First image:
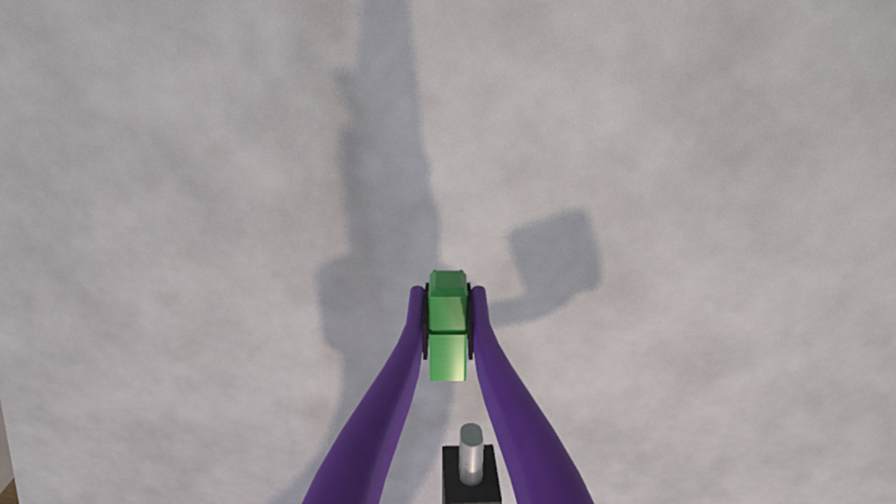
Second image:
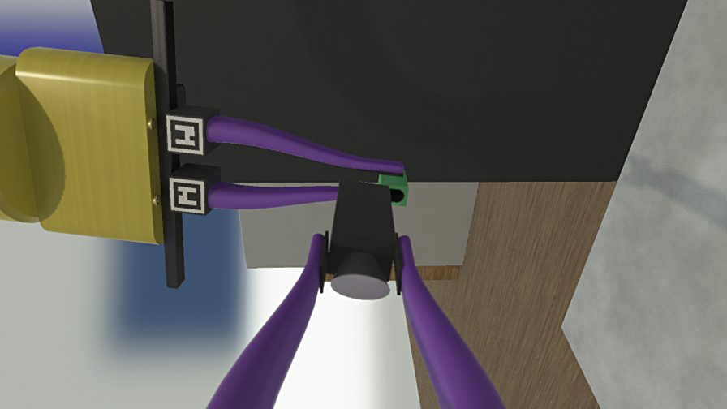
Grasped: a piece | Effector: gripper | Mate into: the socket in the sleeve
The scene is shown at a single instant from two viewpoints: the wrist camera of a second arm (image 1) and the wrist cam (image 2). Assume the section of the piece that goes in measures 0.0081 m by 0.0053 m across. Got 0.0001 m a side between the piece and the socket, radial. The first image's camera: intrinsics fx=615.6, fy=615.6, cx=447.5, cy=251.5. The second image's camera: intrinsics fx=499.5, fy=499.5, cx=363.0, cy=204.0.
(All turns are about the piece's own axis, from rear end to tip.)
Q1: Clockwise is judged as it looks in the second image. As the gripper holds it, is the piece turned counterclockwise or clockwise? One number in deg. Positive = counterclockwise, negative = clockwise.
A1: -7
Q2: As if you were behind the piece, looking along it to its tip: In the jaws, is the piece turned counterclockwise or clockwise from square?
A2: clockwise
